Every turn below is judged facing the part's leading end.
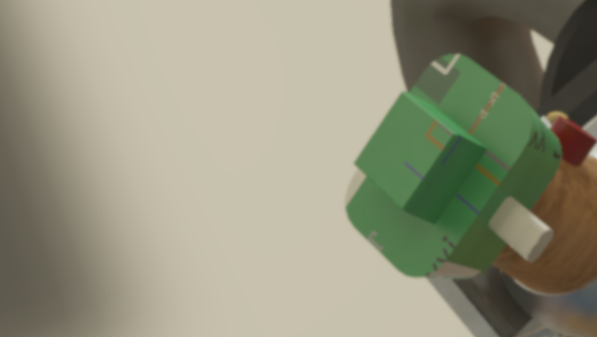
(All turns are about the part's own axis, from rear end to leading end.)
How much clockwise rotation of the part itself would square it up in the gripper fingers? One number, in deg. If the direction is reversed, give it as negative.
18
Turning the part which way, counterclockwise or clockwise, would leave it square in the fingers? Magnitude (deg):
clockwise, 18°
